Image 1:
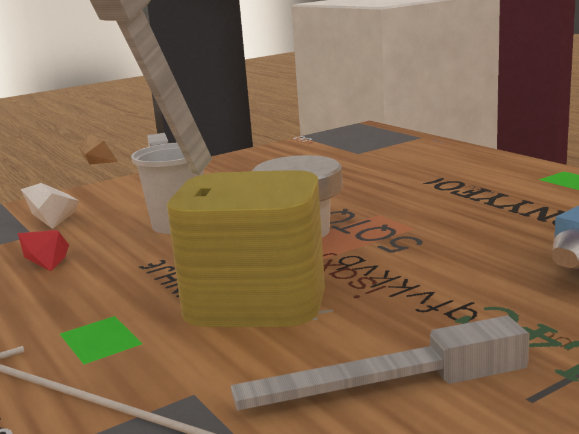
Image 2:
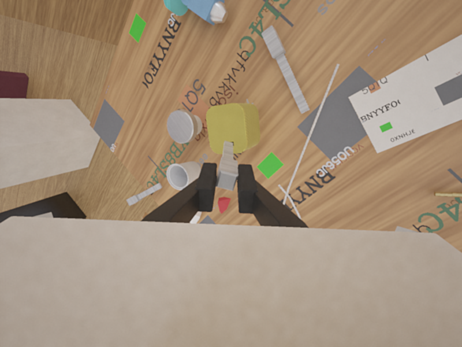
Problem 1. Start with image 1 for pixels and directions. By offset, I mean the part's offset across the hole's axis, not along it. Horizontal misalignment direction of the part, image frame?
right
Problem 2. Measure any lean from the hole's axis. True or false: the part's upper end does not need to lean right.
false
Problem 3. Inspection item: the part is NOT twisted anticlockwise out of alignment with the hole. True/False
True
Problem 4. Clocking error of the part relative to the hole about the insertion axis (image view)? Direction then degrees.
CW 24.4 deg
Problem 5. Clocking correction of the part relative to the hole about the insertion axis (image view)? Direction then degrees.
CCW 24.4 deg
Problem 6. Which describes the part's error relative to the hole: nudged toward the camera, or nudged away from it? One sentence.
It's nudged toward the camera.
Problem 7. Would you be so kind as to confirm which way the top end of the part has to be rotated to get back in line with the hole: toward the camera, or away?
Away
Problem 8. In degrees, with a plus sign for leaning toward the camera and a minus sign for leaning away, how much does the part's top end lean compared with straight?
+21.2°
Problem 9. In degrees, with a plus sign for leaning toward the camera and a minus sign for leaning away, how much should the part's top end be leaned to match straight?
-21.2°
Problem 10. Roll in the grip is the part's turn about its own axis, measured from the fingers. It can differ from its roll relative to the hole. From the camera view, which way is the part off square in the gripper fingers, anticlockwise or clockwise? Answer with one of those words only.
clockwise
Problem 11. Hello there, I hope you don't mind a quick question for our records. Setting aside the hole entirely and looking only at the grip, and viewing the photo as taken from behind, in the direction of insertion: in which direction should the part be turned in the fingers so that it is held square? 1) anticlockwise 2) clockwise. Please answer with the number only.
1
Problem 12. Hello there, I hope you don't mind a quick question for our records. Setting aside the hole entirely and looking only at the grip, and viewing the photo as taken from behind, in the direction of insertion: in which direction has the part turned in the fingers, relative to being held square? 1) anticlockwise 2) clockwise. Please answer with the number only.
2
